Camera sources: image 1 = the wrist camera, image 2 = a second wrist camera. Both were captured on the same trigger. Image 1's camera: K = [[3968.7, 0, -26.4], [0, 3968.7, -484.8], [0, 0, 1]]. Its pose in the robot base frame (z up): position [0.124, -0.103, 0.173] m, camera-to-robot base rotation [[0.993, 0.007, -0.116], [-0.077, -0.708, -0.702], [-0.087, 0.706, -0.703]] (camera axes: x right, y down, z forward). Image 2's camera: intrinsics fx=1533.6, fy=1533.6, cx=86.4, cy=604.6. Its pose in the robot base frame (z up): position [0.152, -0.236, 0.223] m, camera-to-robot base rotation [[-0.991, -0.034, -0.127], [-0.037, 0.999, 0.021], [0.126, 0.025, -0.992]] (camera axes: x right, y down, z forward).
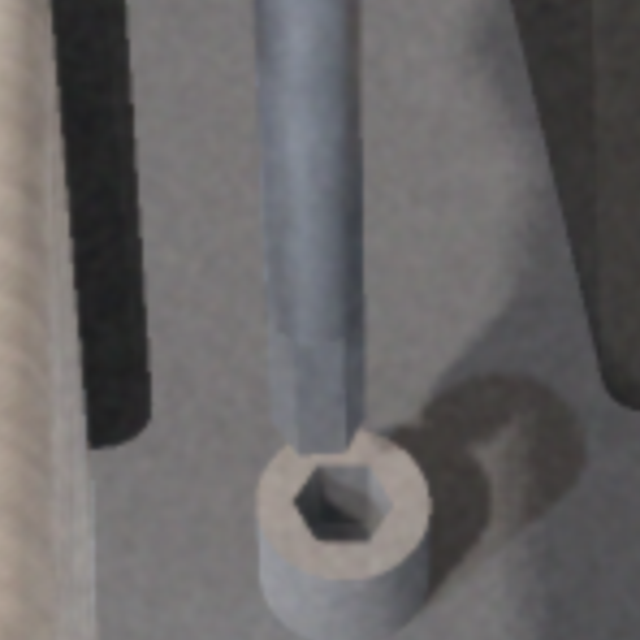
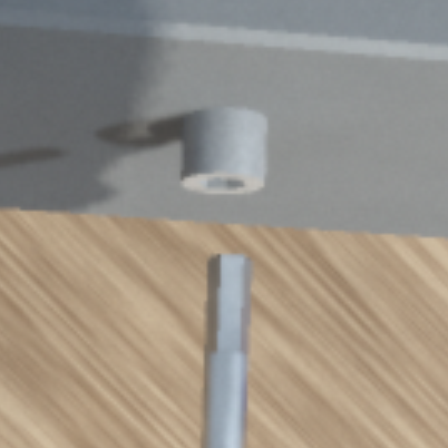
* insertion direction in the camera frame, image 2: [0.04, -1.00, -0.02]
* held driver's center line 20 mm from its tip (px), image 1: (311, 175)
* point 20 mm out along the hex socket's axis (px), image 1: (337, 269)
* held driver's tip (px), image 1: (318, 421)
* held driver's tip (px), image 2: (230, 257)
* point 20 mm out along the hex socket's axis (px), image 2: (215, 380)
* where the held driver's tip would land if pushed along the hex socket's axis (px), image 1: (321, 504)
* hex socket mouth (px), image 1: (342, 503)
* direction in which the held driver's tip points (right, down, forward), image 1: [0.08, 0.71, 0.70]
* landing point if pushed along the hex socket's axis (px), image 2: (233, 184)
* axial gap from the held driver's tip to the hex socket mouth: 7.4 mm
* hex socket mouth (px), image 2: (222, 183)
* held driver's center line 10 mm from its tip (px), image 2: (226, 355)
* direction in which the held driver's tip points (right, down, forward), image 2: [0.04, -1.00, -0.02]
